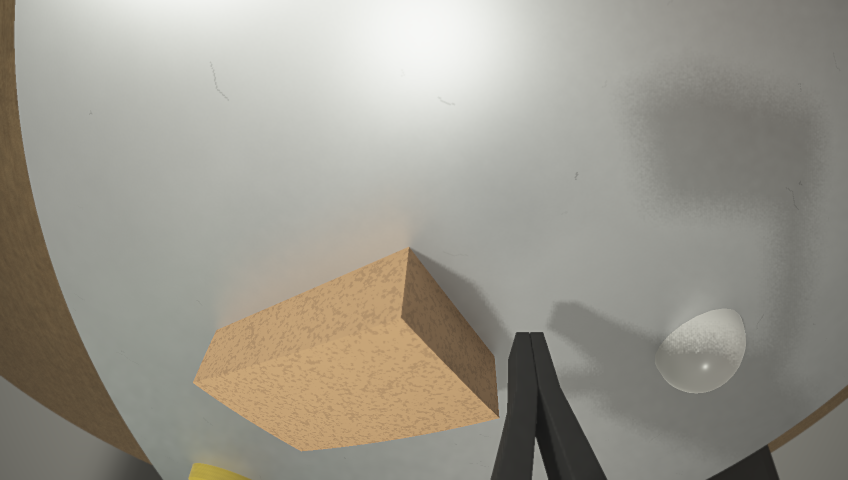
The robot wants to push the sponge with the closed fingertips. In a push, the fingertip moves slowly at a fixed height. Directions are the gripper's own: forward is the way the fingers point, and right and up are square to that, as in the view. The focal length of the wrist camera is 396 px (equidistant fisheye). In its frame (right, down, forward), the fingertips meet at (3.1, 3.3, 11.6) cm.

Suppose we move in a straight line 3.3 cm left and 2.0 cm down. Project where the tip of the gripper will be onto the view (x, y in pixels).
(417, 378)

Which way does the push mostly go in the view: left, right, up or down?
left

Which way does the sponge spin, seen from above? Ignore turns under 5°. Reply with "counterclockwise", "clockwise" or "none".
none
